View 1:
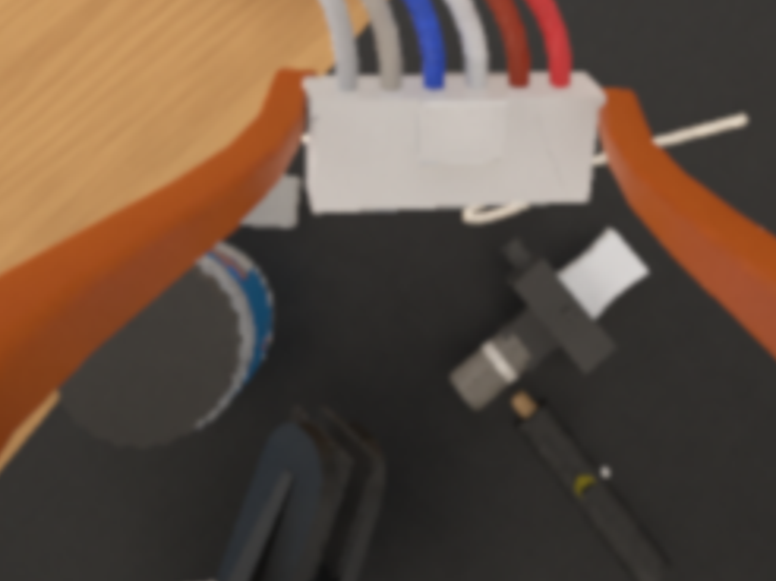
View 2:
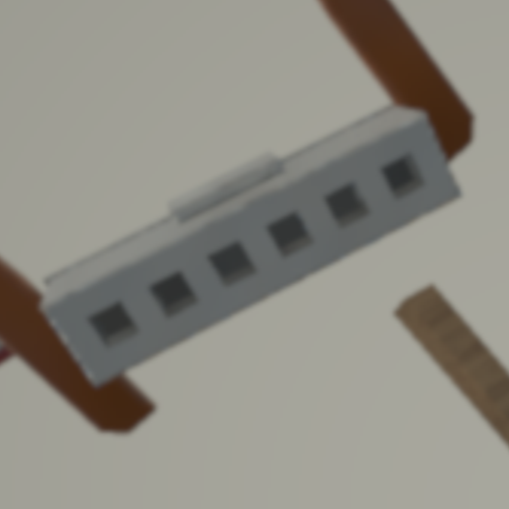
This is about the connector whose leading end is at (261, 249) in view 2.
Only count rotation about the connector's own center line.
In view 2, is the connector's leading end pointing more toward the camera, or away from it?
Toward

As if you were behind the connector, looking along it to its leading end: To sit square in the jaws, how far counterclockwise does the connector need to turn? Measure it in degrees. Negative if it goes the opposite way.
-12

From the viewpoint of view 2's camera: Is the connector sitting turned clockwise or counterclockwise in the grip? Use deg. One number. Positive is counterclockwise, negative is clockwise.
-12

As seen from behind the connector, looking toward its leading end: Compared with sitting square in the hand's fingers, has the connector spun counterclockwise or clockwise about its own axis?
Counterclockwise

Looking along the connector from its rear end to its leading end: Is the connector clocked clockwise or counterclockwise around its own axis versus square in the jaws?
Counterclockwise
